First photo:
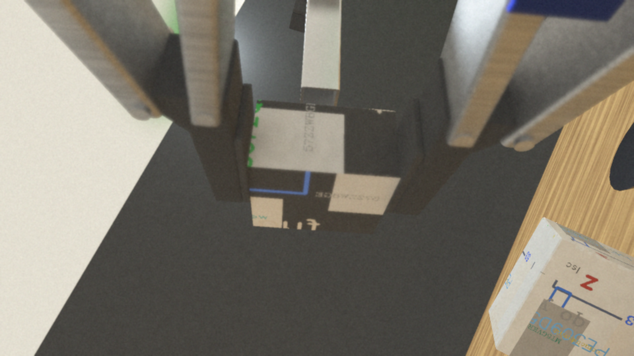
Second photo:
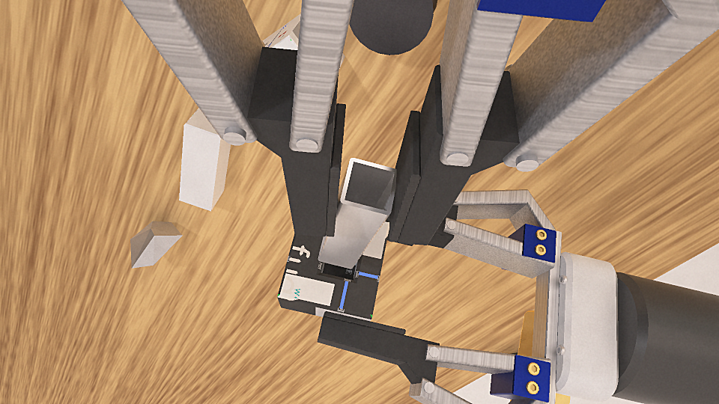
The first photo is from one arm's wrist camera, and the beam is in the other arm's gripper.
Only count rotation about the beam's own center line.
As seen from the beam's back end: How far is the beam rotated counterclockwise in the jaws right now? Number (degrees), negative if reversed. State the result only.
-8
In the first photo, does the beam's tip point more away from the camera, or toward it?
Toward
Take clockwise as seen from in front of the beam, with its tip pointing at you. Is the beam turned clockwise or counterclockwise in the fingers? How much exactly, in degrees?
8 degrees counterclockwise
